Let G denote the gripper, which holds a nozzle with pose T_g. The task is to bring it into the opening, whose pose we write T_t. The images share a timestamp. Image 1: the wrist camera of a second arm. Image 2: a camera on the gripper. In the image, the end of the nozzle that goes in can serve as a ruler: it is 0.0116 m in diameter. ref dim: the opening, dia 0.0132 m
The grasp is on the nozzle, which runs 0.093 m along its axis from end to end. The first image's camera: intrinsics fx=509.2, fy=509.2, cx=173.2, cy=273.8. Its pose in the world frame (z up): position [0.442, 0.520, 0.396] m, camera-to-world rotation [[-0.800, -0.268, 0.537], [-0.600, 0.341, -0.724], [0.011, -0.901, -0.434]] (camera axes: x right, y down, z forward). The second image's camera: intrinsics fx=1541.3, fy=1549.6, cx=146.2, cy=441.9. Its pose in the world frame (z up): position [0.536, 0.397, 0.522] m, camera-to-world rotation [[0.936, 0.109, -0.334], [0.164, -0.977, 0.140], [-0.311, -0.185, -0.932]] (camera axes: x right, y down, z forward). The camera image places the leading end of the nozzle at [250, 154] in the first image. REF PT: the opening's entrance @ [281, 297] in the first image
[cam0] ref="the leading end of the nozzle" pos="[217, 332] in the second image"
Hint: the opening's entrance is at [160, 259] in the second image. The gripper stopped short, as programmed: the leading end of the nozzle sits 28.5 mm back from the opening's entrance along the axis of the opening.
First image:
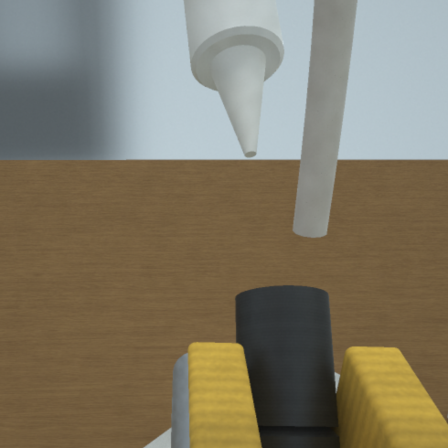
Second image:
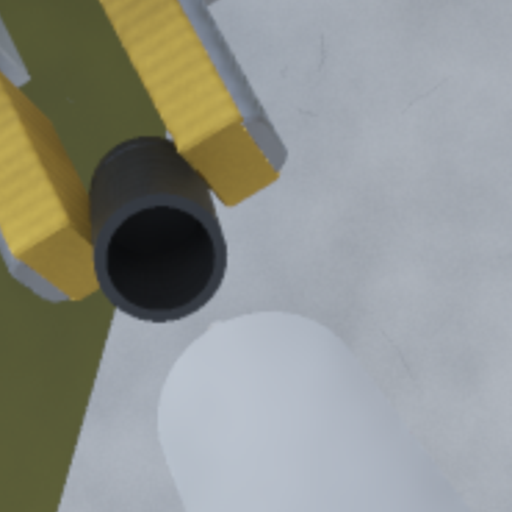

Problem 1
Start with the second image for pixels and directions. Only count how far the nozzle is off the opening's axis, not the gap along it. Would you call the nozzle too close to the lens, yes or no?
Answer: Yes
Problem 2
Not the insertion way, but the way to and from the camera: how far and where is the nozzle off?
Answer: 1 mm too close to the camera
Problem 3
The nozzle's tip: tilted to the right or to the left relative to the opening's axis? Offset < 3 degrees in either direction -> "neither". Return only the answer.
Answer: Left
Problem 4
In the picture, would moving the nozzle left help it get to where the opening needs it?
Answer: Yes
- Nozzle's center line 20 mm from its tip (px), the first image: [238, 68]
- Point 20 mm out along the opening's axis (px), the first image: [276, 194]
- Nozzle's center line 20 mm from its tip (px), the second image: [258, 405]
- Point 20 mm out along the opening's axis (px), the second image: [172, 320]
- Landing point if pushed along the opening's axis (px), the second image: [195, 243]
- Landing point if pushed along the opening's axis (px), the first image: [255, 297]
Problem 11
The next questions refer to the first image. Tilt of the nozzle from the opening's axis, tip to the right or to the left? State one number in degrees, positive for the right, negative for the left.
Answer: 6
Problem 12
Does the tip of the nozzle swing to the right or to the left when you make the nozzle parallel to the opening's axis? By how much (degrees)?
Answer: 6 degrees left
